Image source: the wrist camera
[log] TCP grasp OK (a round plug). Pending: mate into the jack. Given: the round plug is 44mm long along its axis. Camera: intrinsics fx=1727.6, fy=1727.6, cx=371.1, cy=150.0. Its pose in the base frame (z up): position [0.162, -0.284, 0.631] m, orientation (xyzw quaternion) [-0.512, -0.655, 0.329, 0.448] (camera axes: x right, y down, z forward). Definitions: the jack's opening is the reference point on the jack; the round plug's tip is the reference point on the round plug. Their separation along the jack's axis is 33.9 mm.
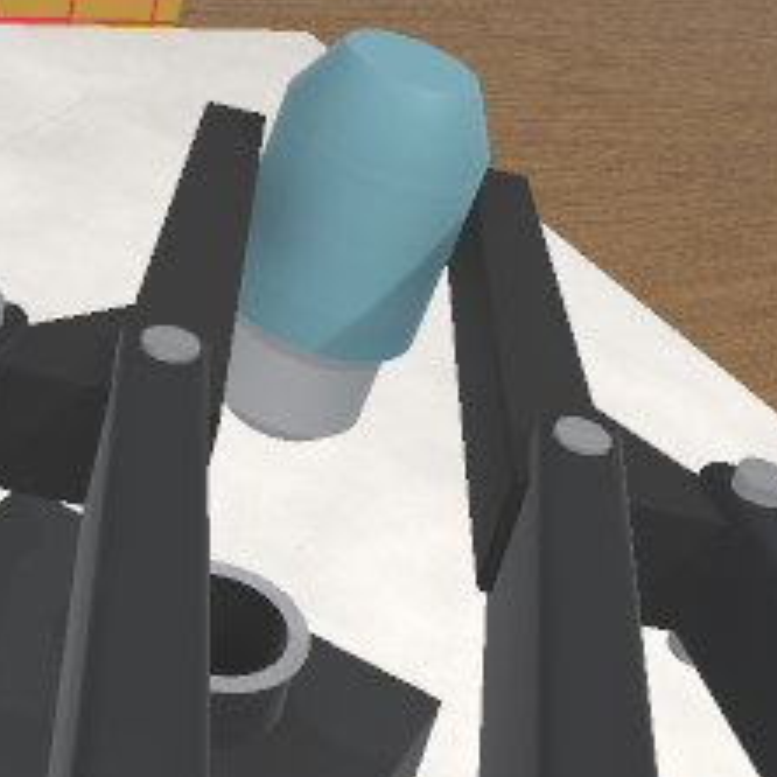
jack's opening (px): [214, 622]
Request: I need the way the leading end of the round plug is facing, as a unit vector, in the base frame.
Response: [0.01, -0.09, -1.00]
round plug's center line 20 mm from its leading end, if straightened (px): [319, 252]
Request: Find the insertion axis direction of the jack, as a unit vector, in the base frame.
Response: [0.00, 0.00, -1.00]
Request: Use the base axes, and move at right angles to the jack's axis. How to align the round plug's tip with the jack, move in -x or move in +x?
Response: -x
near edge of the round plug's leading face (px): [268, 436]
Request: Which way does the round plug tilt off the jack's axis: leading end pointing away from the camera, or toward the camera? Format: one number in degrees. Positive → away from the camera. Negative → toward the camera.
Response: -1
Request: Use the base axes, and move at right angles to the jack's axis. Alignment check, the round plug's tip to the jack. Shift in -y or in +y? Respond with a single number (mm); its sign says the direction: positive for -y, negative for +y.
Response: 0.3
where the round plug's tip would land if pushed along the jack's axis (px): [211, 643]
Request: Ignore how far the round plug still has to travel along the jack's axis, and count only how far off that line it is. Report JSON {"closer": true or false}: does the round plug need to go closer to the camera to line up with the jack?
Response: {"closer": false}
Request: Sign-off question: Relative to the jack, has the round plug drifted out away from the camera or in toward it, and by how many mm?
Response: In toward the camera, 3.8 mm
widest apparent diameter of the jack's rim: 154 px
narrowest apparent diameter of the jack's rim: 99 px
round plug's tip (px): [276, 407]
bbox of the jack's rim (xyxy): [138, 572, 288, 676]
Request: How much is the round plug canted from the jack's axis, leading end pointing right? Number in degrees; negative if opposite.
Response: -5
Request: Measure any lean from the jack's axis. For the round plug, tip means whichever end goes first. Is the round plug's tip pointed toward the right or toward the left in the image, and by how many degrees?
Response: Toward the left, 5°
